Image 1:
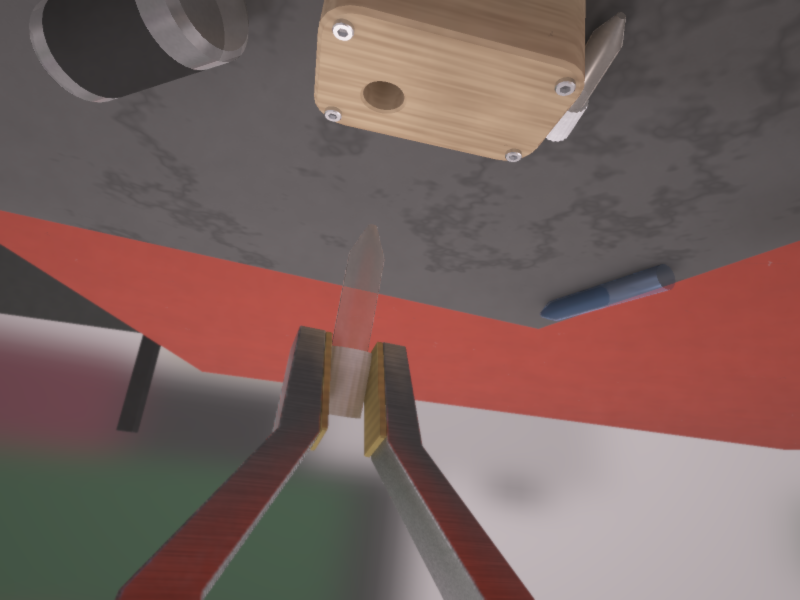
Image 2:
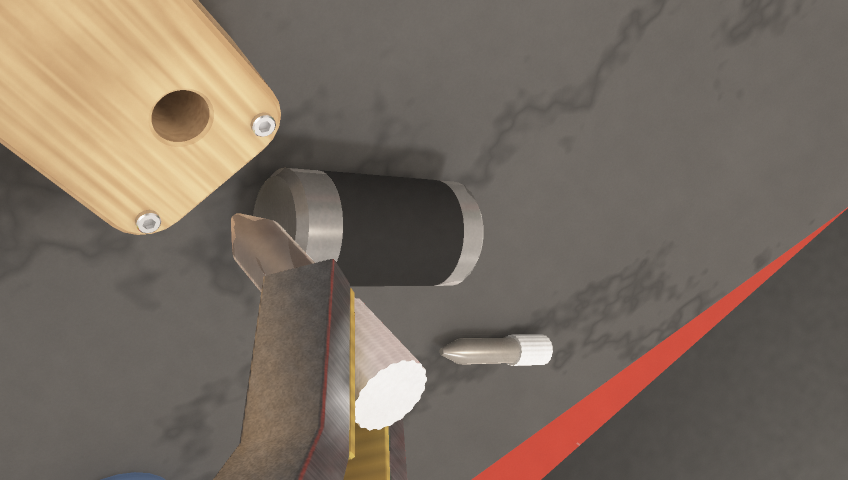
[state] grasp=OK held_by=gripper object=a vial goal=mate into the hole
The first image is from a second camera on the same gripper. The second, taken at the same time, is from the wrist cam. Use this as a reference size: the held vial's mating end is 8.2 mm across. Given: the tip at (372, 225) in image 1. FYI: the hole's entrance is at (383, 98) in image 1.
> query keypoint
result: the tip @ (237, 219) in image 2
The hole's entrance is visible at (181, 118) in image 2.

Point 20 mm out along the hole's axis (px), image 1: (372, 166)
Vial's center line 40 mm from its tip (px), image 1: (340, 399)
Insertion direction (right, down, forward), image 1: [0.12, -0.95, 0.30]
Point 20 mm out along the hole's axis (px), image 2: (215, 175)
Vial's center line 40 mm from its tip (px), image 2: (377, 379)
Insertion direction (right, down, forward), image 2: [-0.46, -0.56, 0.68]
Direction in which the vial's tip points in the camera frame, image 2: [-0.56, -0.50, 0.66]
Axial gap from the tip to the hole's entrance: 35.3 mm
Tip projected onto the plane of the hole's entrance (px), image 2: (174, 111)
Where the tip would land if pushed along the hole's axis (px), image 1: (391, 99)
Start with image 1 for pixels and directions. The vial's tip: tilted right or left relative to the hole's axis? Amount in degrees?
Right, 2.1°
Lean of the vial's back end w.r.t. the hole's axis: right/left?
Left
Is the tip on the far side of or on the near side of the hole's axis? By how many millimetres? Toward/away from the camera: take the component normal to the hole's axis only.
Far side, 0.2 mm
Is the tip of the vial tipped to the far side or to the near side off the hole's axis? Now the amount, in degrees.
Near side, 6.6°
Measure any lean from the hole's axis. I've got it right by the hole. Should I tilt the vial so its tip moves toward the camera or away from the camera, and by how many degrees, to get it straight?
Tip away from the camera, 6.6°
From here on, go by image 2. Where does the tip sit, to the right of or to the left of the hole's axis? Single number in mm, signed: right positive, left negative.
-0.5
